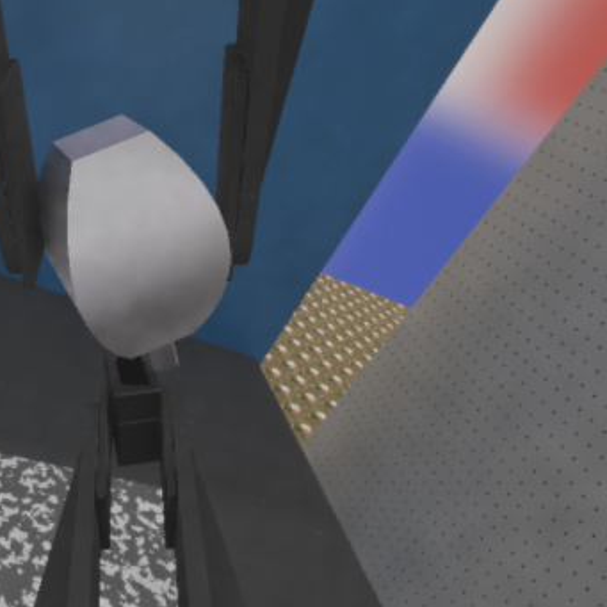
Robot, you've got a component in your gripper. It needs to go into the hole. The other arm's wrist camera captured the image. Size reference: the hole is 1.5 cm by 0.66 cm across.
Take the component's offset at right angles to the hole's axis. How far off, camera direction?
1 mm too close to the camera.
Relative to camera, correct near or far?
Far
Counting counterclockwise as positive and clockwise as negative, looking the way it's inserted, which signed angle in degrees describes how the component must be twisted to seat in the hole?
-9°
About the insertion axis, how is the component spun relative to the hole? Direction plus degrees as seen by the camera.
CCW 9°
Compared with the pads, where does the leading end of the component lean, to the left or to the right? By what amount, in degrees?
Right, 12°
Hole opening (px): [131, 368]
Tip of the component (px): [156, 356]
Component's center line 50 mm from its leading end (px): [99, 142]
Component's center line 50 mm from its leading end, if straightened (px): [156, 131]
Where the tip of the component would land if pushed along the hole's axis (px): [156, 370]
